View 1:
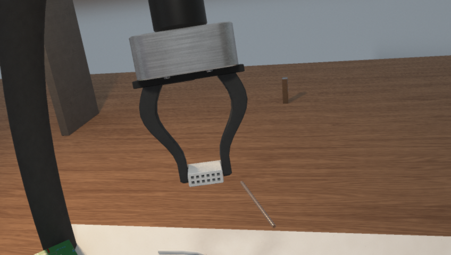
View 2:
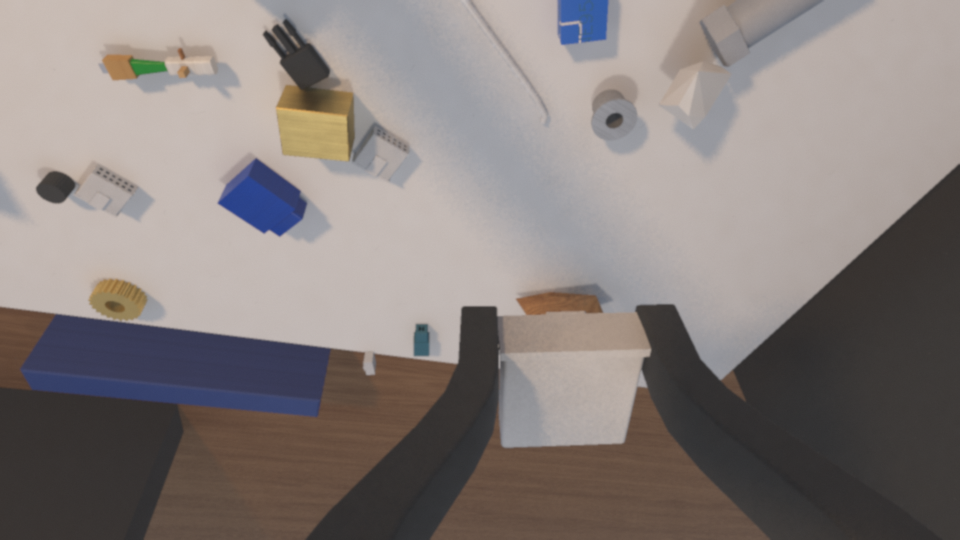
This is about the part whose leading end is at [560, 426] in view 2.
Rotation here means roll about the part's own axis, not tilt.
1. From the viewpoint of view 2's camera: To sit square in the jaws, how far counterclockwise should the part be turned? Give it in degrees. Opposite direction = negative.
-2

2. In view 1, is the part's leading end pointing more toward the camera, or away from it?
Toward

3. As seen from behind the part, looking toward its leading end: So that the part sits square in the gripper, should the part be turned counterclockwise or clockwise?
Clockwise

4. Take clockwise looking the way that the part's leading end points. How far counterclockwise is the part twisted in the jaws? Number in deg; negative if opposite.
2
